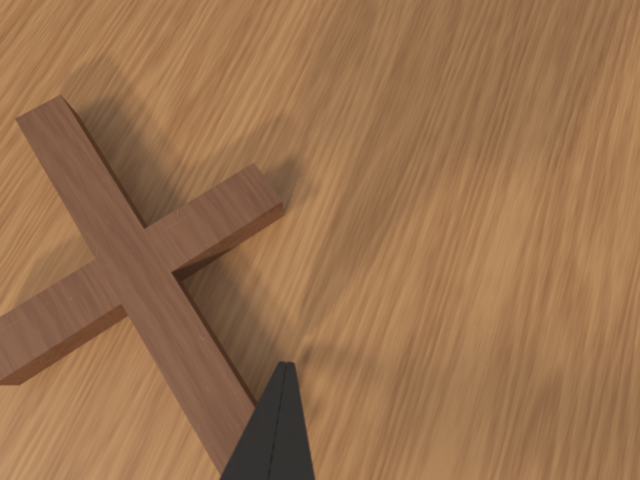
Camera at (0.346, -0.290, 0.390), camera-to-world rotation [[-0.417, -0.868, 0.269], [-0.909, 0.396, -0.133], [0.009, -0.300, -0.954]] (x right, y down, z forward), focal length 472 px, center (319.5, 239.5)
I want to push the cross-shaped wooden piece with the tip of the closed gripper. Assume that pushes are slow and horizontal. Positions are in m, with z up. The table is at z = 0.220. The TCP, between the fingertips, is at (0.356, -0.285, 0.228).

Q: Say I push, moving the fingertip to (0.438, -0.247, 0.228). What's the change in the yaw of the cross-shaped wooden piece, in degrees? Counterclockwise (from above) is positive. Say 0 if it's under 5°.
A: 18
